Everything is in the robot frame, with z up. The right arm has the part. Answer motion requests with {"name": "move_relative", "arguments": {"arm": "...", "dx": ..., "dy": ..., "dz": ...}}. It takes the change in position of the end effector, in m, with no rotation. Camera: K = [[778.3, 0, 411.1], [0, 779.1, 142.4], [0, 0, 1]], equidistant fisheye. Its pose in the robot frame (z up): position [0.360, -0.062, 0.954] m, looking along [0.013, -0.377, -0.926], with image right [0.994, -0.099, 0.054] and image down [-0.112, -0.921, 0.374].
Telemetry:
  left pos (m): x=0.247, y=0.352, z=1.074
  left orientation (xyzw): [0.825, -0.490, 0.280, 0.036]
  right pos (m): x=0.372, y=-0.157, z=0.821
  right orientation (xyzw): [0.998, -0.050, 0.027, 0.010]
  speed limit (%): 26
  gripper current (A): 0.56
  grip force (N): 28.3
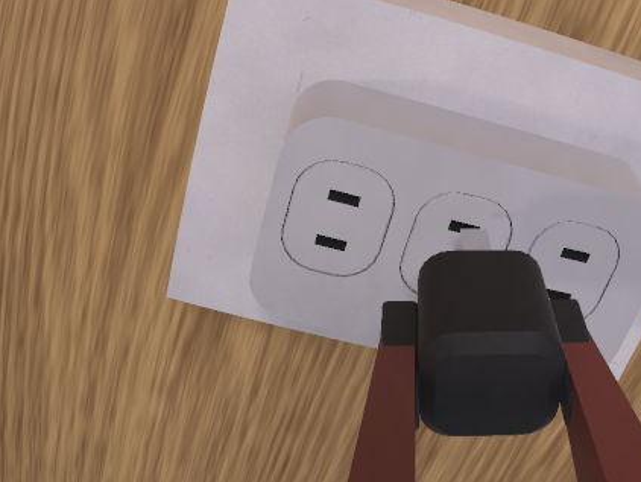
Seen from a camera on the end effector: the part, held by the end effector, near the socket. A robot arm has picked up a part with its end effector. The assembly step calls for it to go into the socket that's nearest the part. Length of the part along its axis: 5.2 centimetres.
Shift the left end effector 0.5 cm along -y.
{"name": "move_relative", "arguments": {"arm": "left", "dx": 0.000, "dy": -0.005, "dz": 0.000}}
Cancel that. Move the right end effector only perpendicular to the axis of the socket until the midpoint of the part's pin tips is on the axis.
{"name": "move_relative", "arguments": {"arm": "right", "dx": -0.003, "dy": -0.004, "dz": 0.000}}
